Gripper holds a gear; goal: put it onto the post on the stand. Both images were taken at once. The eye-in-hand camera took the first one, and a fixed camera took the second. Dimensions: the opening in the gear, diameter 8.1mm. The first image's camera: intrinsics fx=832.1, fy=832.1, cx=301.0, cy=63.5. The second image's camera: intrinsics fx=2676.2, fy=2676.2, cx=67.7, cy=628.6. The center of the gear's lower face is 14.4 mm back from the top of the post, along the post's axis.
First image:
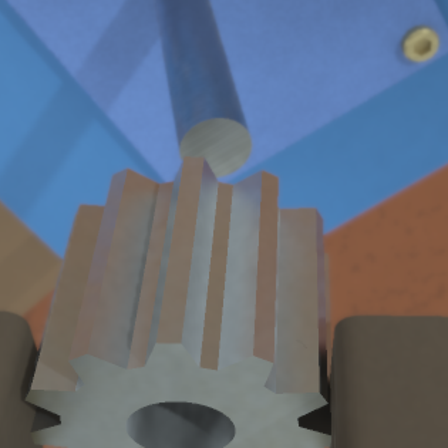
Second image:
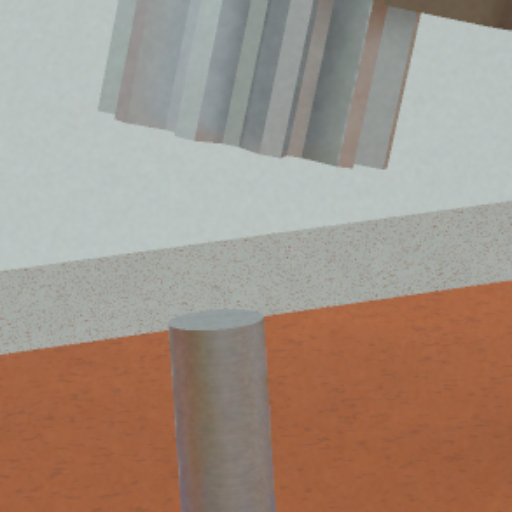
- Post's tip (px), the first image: (216, 148)
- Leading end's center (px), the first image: (201, 246)
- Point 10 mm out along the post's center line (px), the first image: (230, 210)
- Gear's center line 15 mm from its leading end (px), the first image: (183, 406)
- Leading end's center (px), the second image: (242, 137)
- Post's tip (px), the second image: (216, 319)
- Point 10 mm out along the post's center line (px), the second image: (207, 194)
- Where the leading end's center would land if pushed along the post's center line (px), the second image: (253, 320)
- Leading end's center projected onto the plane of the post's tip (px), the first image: (184, 152)
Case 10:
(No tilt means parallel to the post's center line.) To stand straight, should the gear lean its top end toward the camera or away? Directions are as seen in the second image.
toward
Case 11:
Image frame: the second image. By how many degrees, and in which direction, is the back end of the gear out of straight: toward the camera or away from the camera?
3°, away from the camera
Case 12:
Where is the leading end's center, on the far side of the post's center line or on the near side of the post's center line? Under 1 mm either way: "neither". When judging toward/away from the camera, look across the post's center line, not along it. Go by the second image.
Near side
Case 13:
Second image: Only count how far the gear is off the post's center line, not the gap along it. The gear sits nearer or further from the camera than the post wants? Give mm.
Nearer, 1.3 mm.
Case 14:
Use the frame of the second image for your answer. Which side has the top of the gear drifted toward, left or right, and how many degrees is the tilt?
Right, 15°
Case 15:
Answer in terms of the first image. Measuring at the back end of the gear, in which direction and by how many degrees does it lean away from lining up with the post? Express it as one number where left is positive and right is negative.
+13°
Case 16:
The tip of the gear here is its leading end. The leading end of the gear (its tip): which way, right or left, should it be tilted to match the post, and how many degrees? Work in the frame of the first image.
Left, 13°
